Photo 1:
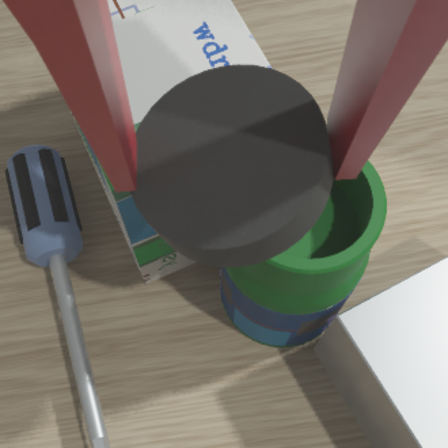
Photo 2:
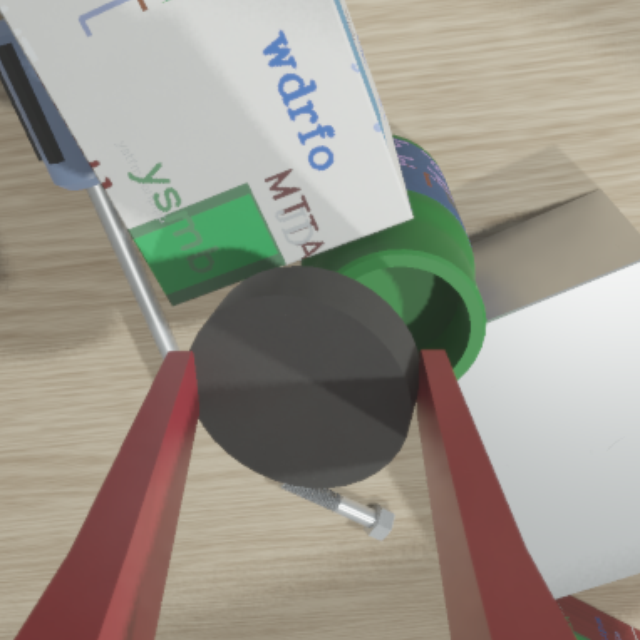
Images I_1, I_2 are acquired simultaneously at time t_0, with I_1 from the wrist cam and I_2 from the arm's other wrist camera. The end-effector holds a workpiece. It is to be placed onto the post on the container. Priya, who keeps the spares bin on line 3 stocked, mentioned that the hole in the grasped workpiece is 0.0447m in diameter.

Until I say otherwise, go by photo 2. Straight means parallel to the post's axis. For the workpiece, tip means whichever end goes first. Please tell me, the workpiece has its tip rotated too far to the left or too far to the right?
Too far to the right.
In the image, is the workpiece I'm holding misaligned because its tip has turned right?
Yes
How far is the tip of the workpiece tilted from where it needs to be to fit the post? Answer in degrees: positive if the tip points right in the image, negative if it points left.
+14°
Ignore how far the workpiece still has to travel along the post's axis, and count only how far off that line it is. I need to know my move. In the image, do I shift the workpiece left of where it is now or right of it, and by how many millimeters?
Right of it, 19.7 mm
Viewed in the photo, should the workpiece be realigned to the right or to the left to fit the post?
Right
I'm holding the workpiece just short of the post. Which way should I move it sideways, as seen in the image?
Right.
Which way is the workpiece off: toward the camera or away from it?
Toward the camera, 1.9 mm.
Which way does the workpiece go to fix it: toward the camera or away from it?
Away from the camera, 1.9 mm.
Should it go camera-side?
No.
